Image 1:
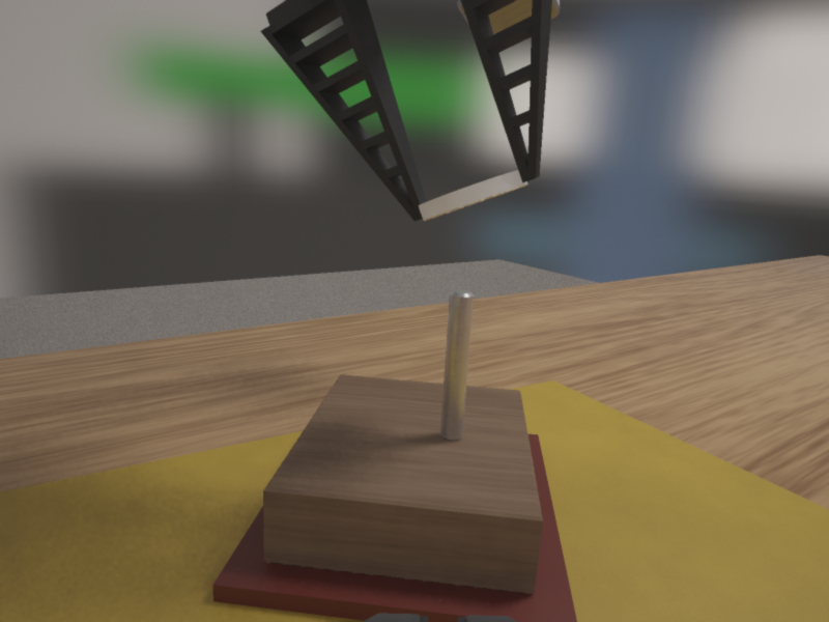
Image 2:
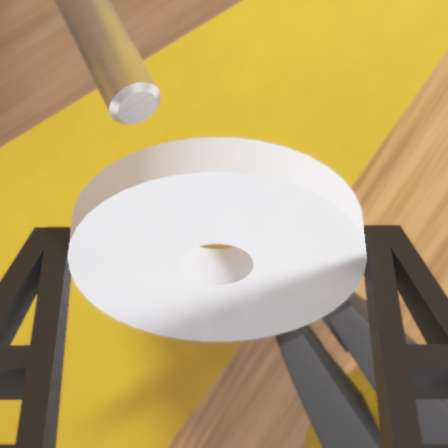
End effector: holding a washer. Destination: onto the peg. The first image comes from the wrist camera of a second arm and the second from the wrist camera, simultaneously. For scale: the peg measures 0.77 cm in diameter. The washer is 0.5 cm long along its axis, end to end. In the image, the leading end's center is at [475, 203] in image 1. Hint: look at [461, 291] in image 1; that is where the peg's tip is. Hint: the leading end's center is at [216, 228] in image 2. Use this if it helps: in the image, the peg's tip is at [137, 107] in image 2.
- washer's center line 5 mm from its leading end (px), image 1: [470, 188]
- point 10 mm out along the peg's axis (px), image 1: [464, 261]
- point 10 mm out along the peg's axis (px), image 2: [162, 155]
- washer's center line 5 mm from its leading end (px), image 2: [216, 264]
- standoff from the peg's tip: 28.0 mm
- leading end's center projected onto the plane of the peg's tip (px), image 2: [138, 82]
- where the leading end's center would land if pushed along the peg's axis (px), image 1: [468, 289]
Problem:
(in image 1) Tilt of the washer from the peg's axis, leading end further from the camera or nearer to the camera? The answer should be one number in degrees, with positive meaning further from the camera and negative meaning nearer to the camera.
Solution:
-4.4
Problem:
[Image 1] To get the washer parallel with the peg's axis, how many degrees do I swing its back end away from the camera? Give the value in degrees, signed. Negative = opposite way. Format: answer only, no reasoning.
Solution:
-4.4
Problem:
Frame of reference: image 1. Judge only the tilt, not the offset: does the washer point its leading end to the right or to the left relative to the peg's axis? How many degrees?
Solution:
22.4° right
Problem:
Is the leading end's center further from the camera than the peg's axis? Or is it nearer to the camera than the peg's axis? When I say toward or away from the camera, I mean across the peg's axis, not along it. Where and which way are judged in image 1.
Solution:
further
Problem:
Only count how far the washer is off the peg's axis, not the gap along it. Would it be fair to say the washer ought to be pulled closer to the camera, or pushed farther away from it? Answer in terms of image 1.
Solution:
pulled
